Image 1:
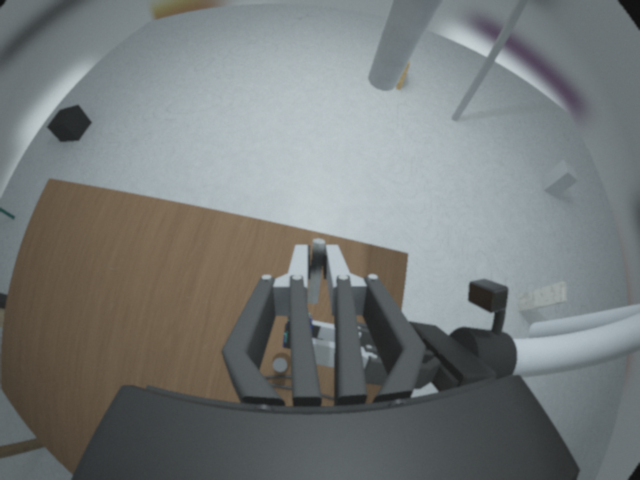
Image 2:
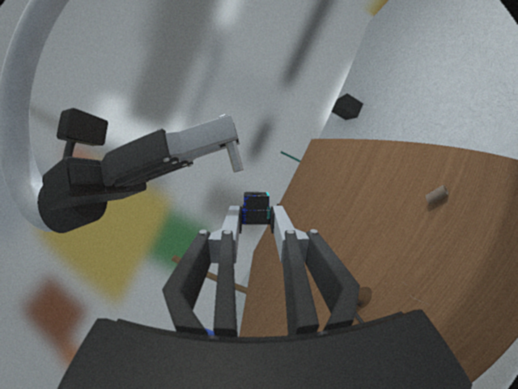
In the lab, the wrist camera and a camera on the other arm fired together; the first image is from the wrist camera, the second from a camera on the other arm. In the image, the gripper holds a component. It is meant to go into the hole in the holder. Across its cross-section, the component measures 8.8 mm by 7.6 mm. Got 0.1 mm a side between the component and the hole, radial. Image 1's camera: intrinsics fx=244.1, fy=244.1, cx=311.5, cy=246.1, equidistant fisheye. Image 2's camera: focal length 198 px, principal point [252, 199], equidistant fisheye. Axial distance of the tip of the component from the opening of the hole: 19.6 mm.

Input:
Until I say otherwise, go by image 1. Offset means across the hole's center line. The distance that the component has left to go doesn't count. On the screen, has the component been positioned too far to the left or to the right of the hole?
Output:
It has been positioned too far to the right.

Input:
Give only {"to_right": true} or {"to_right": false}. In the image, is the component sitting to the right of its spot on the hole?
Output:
{"to_right": true}

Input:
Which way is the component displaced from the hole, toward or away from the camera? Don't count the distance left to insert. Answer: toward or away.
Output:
toward

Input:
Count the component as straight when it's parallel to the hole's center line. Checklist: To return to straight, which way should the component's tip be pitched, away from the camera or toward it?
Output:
The tip should be pitched 16° toward the camera.

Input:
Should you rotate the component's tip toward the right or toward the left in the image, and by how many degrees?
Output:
Toward the left, 2°

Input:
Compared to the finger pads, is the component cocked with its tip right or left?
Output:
left

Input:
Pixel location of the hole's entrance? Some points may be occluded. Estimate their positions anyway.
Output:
[299, 317]

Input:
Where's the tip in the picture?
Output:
[312, 301]

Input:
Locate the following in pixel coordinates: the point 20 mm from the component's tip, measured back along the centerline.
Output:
[315, 277]

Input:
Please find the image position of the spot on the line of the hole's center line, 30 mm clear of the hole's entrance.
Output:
[304, 281]

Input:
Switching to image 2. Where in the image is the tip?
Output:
[238, 171]

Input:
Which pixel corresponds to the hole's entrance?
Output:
[256, 193]

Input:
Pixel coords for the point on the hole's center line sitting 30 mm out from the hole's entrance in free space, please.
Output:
[256, 158]

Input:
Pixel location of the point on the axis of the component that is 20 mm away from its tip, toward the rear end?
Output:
[232, 147]

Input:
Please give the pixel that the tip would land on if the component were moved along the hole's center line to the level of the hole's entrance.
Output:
[238, 195]

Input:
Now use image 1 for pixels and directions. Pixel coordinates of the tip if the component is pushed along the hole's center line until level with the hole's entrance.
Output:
[308, 325]

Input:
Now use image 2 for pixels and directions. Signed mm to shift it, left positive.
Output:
-14 mm

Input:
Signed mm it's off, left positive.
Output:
14 mm
